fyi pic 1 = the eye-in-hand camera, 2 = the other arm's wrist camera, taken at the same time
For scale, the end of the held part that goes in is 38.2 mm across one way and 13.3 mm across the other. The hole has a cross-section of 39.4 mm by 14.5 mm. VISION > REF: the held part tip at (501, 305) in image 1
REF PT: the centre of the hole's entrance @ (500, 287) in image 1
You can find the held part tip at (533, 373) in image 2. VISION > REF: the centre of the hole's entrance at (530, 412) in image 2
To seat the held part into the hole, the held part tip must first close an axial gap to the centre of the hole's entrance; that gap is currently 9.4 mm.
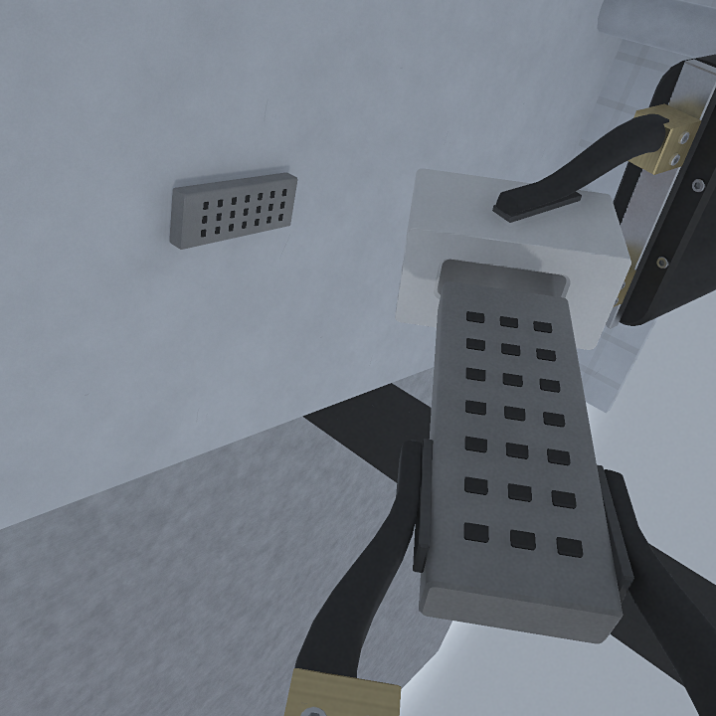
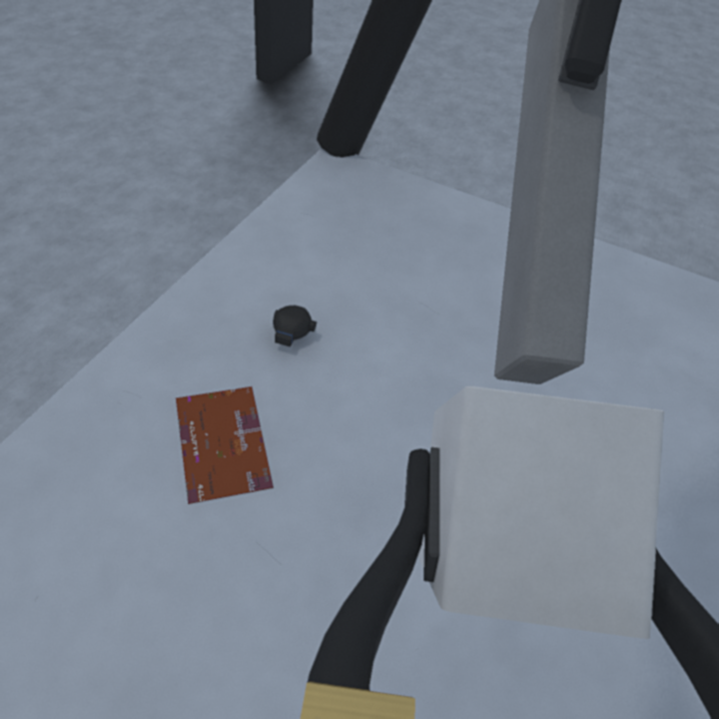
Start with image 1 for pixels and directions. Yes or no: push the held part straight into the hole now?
Yes. It's lined up and straight, so push it straight in.

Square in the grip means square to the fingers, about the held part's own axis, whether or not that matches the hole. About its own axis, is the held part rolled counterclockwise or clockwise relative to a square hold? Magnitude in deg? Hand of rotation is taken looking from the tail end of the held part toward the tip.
0.0°
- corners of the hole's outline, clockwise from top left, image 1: (443, 260), (568, 277), (555, 314), (435, 296)
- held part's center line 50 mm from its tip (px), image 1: (507, 423)
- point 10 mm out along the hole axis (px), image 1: (501, 306)
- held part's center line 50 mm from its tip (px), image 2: (552, 176)
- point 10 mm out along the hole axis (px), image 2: (534, 371)
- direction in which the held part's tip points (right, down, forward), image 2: [-0.13, 0.98, -0.14]
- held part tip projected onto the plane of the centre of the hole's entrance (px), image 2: (530, 412)
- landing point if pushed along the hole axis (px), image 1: (500, 287)
